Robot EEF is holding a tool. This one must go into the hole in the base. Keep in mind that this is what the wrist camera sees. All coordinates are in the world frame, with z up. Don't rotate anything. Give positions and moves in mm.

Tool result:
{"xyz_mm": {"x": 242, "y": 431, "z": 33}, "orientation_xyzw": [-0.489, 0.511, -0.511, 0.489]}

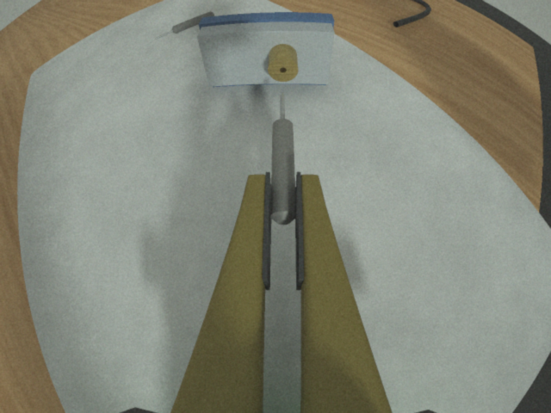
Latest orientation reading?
[-0.489, 0.511, -0.511, 0.489]
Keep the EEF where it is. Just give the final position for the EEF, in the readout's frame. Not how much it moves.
{"x": 242, "y": 431, "z": 33}
